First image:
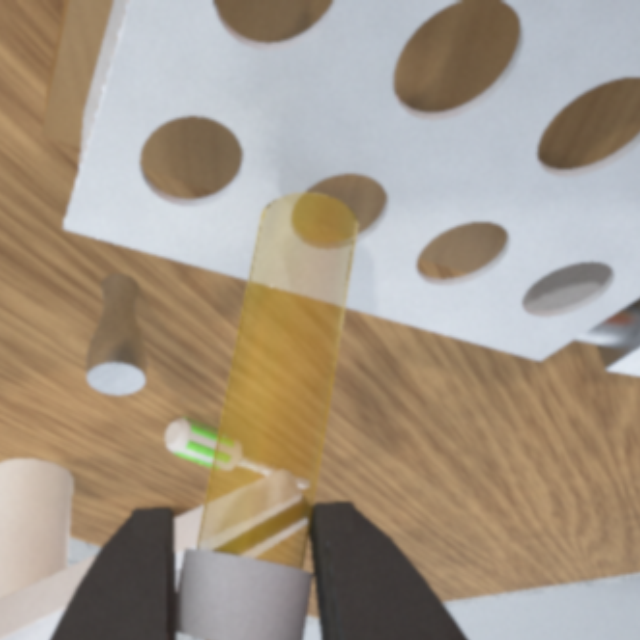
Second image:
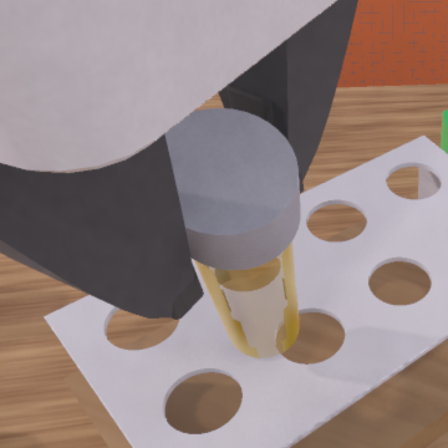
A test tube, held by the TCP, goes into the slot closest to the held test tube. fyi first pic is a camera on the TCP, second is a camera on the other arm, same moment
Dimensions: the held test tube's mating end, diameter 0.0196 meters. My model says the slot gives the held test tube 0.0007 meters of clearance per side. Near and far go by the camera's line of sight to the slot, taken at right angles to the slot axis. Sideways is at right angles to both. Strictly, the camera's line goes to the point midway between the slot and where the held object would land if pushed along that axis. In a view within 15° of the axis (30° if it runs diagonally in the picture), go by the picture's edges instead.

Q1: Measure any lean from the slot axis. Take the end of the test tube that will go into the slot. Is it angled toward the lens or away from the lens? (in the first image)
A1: Toward the lens
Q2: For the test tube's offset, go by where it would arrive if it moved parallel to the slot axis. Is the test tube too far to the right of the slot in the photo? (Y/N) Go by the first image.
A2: N
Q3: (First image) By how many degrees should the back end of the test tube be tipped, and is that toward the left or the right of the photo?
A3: 16°, toward the right.
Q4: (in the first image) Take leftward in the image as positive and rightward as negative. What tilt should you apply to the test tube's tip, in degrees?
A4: 16°
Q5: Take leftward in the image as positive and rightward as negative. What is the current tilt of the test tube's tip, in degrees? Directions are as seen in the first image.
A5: -16°
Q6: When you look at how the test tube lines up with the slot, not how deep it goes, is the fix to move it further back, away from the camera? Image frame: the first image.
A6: Yes
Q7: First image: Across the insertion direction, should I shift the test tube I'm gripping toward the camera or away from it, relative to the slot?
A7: I should shift it away from the camera.
